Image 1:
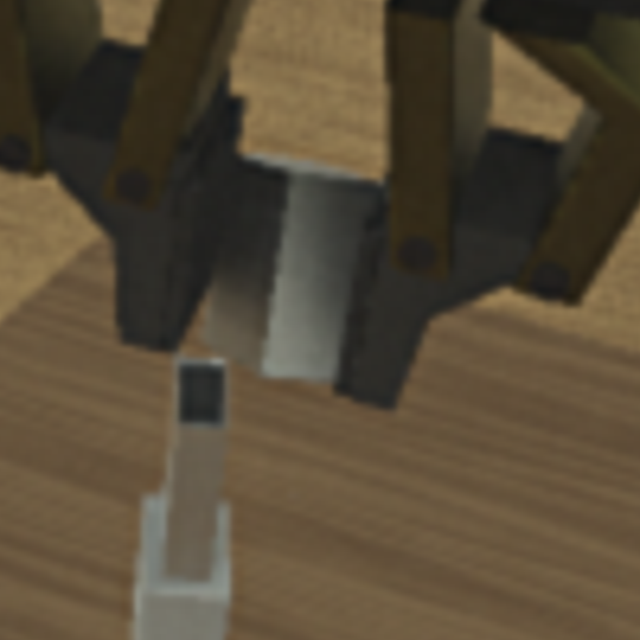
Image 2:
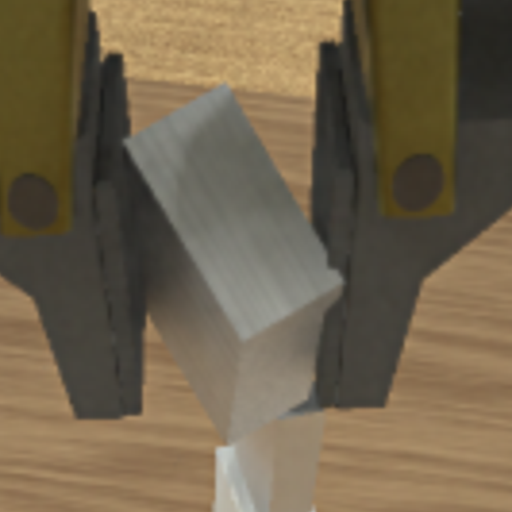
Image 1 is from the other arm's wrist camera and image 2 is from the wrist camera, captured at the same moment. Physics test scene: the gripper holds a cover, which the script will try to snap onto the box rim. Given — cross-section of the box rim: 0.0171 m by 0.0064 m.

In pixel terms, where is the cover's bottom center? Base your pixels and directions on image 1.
(273, 364)
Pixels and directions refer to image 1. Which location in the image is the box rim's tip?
(202, 392)
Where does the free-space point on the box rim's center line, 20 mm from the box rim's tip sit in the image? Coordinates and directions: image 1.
(216, 253)
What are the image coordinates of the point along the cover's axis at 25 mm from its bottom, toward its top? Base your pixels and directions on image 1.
(303, 167)
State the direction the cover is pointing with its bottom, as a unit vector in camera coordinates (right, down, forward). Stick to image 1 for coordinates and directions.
[-0.14, 0.98, 0.14]
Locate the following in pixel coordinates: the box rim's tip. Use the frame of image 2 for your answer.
(282, 366)
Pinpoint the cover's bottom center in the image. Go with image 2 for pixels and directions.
(220, 346)
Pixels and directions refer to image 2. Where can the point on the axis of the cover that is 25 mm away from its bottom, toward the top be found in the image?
(234, 213)
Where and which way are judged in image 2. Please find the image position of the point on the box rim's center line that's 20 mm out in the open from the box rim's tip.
(297, 214)
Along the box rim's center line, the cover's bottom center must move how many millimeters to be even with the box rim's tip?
4.9 mm
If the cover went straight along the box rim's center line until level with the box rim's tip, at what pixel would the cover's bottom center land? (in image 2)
(219, 378)
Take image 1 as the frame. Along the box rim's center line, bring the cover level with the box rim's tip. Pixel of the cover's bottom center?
(269, 397)
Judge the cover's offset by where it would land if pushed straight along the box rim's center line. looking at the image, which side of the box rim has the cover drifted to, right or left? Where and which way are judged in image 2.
left
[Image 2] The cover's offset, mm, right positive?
-8.1 mm
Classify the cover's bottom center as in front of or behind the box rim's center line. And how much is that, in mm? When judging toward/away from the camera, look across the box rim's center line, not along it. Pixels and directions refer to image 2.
In front, 2.7 mm
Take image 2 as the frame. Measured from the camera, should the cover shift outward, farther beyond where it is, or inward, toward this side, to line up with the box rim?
Outward
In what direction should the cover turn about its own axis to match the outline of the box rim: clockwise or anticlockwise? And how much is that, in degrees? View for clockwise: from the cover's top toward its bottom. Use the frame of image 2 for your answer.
Clockwise, 16°
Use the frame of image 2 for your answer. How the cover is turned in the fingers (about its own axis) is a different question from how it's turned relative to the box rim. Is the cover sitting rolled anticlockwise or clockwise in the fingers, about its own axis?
Anticlockwise
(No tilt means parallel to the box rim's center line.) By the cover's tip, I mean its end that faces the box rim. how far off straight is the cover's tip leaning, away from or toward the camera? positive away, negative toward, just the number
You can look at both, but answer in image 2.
+21°
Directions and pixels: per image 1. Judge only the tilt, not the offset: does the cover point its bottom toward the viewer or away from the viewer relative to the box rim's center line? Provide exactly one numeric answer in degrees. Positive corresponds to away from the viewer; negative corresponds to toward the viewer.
-22
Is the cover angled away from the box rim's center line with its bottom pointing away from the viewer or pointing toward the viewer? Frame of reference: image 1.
Toward
